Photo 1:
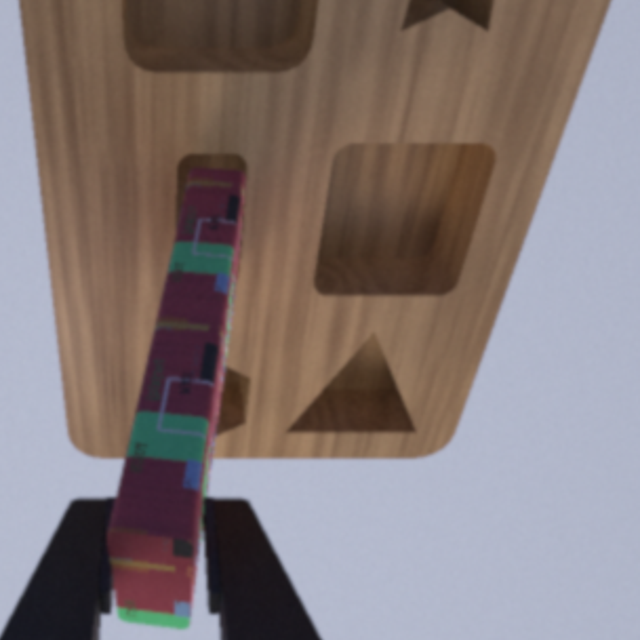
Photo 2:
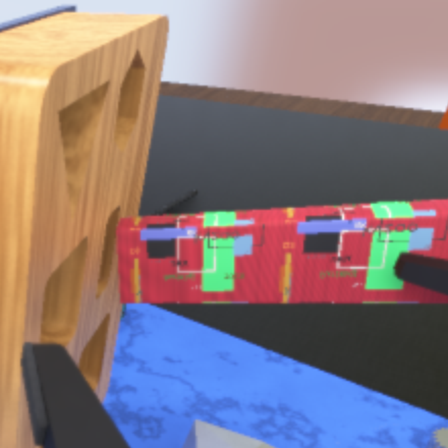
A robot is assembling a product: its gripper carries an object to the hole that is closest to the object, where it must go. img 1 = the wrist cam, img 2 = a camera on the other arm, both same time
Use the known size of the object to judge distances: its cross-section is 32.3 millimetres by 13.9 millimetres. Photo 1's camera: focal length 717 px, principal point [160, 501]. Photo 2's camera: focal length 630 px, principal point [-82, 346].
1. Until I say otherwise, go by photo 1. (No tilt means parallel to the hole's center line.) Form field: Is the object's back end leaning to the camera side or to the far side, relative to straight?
The back end leans 9° to the far side.

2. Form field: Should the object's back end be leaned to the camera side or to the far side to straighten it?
The back end should be leaned 9° to the camera side.

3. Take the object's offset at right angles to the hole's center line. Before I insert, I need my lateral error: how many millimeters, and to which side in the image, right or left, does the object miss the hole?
1.2 mm, right

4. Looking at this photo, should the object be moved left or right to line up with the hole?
It should be moved left.

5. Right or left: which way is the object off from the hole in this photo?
It's off to the right.

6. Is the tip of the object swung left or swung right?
It's swung right.

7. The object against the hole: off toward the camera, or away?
toward the camera

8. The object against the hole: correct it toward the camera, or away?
away

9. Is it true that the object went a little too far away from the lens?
No
